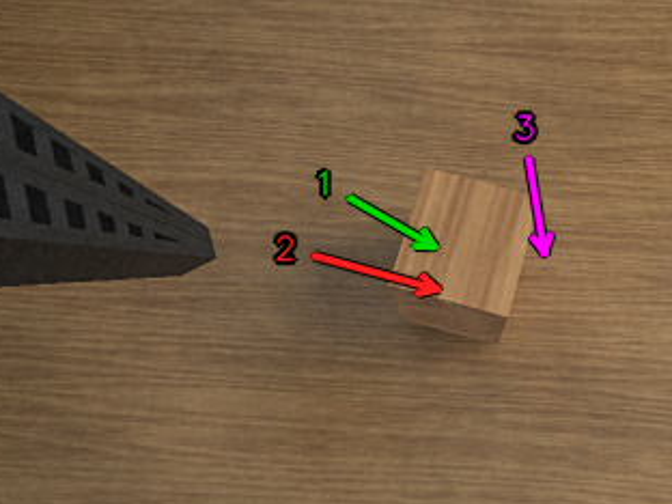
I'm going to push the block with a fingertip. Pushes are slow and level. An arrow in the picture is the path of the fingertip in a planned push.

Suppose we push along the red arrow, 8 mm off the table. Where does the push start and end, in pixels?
From (314, 256) to (437, 289)

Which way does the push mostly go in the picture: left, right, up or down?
right

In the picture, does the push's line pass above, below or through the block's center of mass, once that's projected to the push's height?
Below it

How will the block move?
It slides, and turns counterclockwise by about 15° (seen from above).
